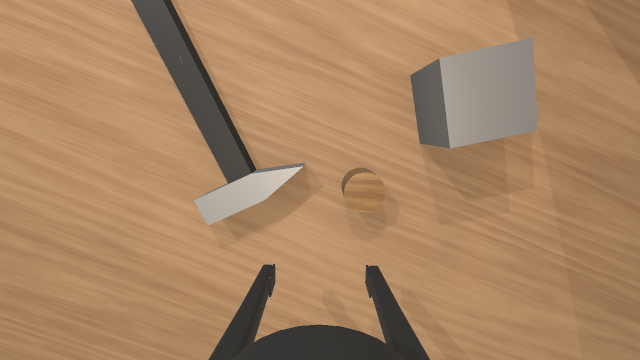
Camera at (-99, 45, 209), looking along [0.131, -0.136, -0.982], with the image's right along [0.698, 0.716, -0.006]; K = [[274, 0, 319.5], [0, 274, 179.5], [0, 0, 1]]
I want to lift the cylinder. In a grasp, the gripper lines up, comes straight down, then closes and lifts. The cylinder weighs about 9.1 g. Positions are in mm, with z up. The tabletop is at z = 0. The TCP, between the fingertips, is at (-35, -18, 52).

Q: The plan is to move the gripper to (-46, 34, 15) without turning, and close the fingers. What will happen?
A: It's held firmly, and lifts cleanly.

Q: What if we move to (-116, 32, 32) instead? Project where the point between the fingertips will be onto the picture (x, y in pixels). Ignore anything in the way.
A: (287, 122)

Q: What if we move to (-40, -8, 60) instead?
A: (327, 264)
